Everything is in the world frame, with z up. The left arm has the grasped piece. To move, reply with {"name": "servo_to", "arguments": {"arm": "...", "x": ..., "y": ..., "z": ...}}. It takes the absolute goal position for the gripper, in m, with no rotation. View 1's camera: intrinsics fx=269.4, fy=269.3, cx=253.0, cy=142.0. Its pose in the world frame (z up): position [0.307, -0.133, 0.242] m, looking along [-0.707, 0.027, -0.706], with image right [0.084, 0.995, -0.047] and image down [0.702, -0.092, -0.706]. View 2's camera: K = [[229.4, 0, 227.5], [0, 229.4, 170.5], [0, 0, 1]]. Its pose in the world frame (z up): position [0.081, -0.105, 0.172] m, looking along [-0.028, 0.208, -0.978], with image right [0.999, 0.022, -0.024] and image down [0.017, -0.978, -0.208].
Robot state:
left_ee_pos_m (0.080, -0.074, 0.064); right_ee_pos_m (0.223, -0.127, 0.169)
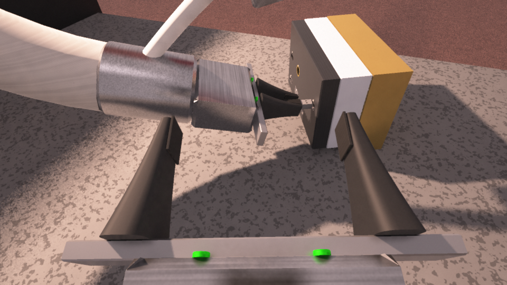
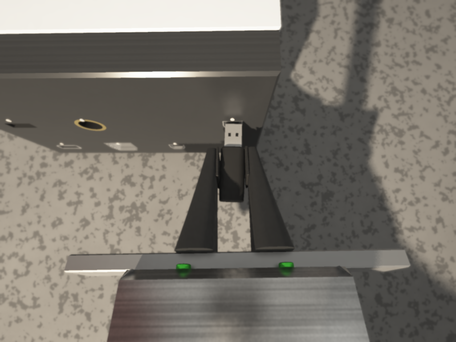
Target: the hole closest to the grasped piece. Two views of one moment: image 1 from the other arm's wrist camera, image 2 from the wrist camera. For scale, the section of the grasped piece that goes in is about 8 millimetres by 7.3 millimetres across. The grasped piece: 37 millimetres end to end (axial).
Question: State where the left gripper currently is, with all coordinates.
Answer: (0.080, -0.074, 0.064)

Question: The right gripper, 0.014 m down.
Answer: {"name": "servo_to", "arguments": {"arm": "right", "x": 0.223, "y": -0.127, "z": 0.155}}
